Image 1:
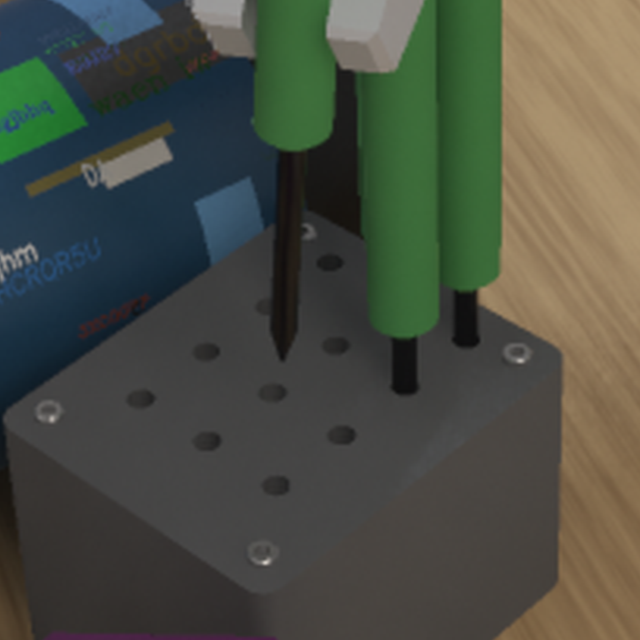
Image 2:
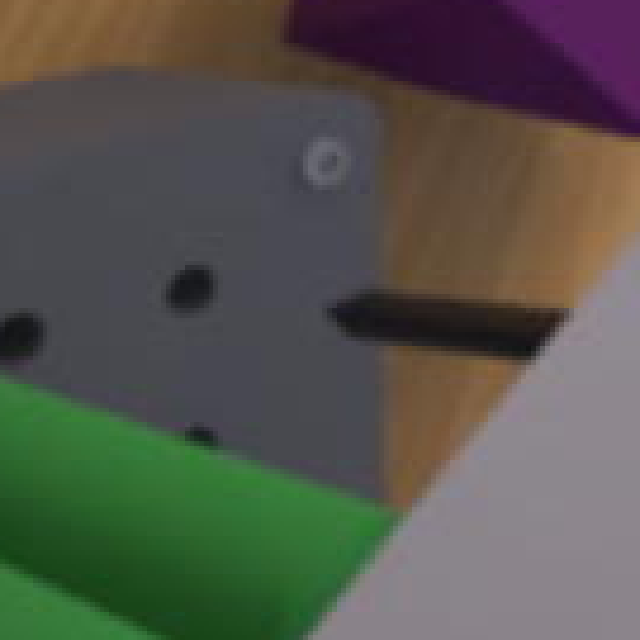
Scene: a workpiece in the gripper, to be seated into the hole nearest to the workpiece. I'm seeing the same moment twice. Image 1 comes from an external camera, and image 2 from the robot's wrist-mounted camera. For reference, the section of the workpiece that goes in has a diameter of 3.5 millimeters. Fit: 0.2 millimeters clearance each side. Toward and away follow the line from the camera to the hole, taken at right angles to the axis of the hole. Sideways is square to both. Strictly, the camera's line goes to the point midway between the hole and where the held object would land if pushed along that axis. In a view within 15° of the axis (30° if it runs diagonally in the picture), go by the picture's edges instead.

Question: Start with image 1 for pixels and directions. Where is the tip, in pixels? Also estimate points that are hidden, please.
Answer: x=282, y=360

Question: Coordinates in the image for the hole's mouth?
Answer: x=276, y=485

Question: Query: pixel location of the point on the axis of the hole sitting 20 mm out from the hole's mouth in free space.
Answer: x=269, y=372

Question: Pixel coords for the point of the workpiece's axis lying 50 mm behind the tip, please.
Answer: x=296, y=49

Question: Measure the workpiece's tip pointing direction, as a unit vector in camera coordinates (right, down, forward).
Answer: [0.01, 0.78, 0.63]

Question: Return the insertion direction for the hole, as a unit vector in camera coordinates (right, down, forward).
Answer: [0.08, 0.80, 0.60]

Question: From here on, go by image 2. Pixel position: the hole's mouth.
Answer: x=191, y=290

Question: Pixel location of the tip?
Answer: x=328, y=310

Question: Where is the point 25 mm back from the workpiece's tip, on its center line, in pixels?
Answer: x=519, y=333

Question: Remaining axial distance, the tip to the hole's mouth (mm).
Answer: 22.3 mm

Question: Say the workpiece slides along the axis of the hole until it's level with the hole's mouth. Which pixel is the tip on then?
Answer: x=180, y=275

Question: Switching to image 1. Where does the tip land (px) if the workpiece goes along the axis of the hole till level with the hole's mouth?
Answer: x=289, y=487

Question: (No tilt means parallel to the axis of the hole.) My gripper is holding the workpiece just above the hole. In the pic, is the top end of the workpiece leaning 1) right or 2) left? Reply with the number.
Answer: 1

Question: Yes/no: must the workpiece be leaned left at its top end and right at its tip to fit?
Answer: yes

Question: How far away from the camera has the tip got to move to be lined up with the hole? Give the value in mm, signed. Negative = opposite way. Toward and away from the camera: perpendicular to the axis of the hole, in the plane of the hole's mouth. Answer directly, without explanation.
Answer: 0.4

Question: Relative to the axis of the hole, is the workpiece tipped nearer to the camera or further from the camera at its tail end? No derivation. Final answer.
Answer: nearer

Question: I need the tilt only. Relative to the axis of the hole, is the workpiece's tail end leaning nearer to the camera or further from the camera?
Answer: nearer

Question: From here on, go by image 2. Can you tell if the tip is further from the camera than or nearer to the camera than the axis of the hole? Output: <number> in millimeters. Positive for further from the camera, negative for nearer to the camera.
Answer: -1.5

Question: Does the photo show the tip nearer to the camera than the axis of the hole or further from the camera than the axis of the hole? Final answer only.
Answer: nearer
